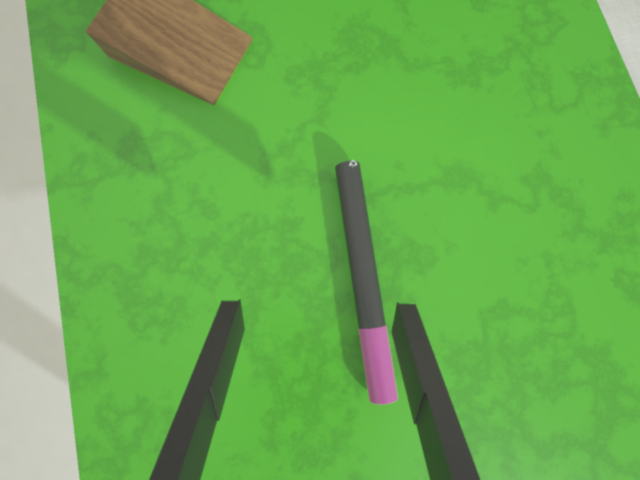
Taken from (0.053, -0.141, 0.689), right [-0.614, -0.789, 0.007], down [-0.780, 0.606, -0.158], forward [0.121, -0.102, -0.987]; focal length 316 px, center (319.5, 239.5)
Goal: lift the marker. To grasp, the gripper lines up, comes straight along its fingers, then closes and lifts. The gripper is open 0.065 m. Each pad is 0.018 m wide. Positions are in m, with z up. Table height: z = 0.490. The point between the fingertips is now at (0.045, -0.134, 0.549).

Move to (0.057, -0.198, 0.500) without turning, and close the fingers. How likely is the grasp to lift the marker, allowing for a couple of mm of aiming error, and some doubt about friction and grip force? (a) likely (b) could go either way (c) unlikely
a
